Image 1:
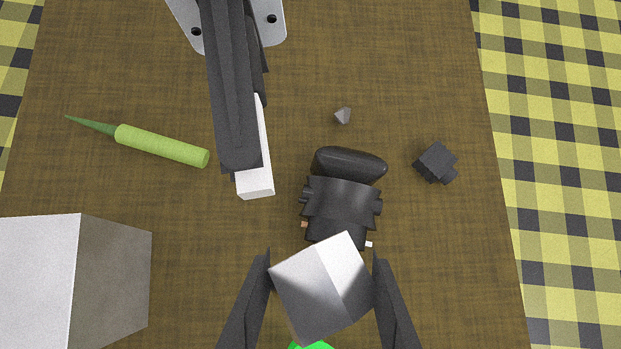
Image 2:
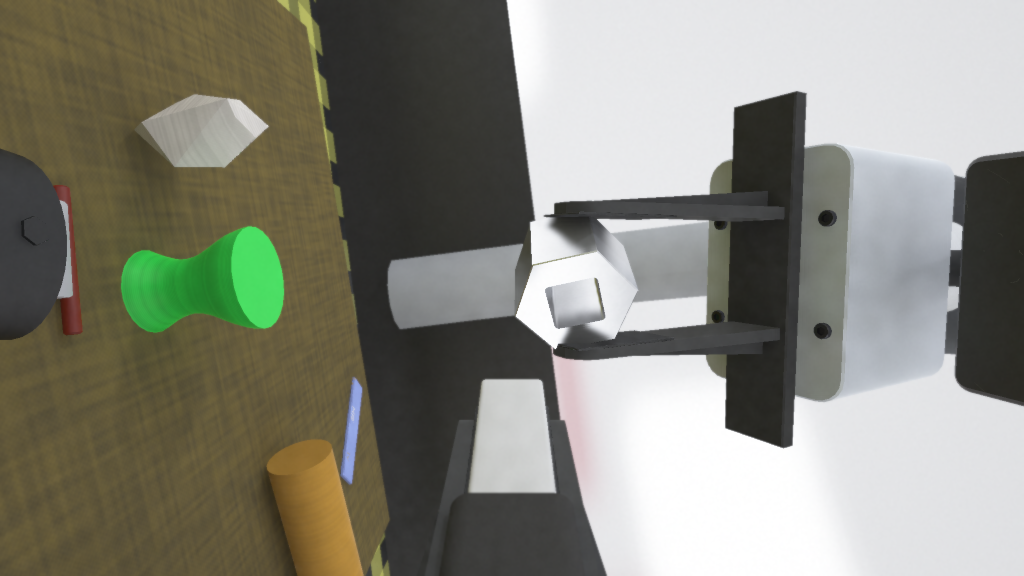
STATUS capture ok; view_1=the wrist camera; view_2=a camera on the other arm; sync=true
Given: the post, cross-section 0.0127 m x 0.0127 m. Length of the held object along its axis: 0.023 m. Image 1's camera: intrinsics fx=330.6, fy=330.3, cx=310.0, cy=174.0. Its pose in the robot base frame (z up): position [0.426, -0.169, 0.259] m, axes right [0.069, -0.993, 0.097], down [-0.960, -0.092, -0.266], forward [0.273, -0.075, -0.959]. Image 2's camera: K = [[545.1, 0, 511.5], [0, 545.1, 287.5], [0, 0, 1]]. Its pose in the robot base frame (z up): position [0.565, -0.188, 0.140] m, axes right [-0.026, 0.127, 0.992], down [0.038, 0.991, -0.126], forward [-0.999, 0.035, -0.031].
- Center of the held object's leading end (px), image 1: (304, 252)
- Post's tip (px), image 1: (256, 194)
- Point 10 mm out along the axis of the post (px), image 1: (260, 220)
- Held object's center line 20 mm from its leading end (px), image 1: (333, 312)
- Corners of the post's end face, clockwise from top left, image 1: (236, 194), (270, 188), (275, 194), (244, 200)
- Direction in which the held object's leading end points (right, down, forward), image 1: [-0.45, -0.86, 0.25]
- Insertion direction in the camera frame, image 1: [-0.17, -0.95, 0.25]
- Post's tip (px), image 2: (512, 407)
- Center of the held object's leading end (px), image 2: (575, 303)
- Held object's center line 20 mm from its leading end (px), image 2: (569, 262)
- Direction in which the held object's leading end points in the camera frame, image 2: [-0.01, 0.54, -0.84]
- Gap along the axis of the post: 24.8 mm
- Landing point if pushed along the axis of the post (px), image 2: (589, 340)
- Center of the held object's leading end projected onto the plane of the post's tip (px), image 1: (292, 178)
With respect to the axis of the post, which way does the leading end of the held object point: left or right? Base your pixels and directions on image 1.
Left
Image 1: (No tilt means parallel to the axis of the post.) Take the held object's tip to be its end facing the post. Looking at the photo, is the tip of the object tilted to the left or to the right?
To the left.
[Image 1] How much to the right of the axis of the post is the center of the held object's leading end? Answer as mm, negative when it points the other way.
13.2
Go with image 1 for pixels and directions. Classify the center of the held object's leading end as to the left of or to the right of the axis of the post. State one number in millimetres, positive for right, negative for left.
13.2
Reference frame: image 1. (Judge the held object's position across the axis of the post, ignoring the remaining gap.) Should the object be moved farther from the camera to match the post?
Yes
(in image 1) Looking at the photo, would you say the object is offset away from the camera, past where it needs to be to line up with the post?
No
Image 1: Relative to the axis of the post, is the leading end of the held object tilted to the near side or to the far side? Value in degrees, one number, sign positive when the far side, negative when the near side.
2.5
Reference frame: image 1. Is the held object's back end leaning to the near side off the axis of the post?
Yes
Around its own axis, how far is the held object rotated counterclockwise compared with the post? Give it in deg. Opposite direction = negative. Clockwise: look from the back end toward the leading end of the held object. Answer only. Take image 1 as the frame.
-14.6
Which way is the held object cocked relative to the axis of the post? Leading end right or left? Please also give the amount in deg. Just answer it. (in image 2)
Left, 3.3°
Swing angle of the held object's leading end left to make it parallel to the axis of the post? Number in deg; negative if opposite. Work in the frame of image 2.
-3.3
